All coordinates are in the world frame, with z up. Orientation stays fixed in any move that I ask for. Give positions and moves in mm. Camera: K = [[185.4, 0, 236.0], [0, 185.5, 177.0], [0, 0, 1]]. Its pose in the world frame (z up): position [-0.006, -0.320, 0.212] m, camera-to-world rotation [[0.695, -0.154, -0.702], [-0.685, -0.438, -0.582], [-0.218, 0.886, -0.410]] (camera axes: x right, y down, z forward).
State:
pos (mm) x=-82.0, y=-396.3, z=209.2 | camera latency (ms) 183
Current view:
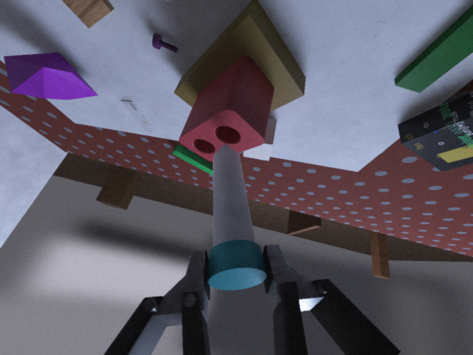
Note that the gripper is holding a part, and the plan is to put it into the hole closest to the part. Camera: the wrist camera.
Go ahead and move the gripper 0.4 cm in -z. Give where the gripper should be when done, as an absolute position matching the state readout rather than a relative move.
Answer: x=-82.0, y=-396.3, z=205.2
